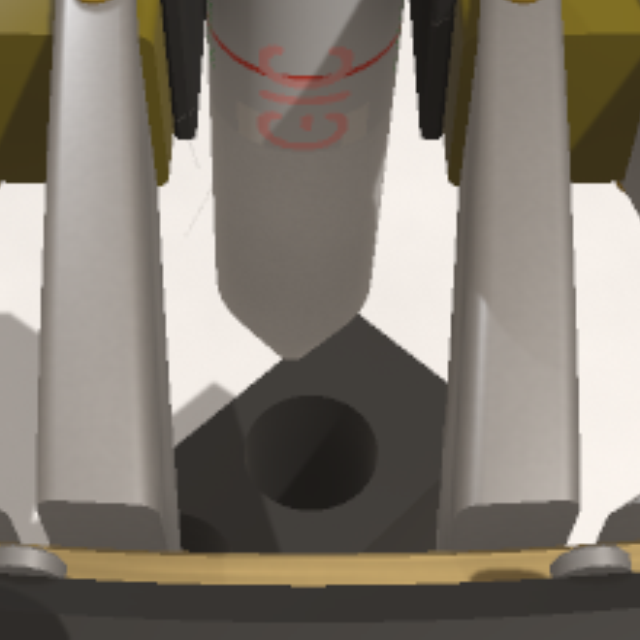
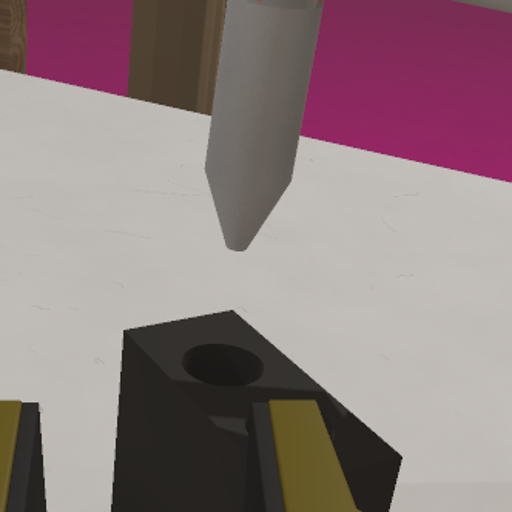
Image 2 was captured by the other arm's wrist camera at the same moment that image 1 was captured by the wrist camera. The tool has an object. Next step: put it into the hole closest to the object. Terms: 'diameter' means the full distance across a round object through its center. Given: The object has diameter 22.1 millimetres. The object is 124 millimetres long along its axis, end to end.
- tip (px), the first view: [291, 344]
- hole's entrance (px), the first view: [310, 451]
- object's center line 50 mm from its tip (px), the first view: [299, 144]
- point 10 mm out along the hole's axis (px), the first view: [311, 425]
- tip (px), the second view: [236, 246]
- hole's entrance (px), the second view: [222, 364]
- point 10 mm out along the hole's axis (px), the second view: [226, 333]
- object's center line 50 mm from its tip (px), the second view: [267, 51]
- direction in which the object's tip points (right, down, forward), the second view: [-0.10, 0.83, 0.55]
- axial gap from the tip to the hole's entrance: 37 mm
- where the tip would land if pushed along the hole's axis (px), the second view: [220, 369]
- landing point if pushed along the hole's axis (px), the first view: [293, 452]

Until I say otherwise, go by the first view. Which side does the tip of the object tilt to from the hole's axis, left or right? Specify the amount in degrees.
left, 1.7°

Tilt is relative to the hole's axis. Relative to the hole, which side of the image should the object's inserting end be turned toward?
Right

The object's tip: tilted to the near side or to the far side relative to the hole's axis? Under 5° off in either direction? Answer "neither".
neither

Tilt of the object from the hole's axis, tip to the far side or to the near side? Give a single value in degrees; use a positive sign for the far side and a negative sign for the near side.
1.2
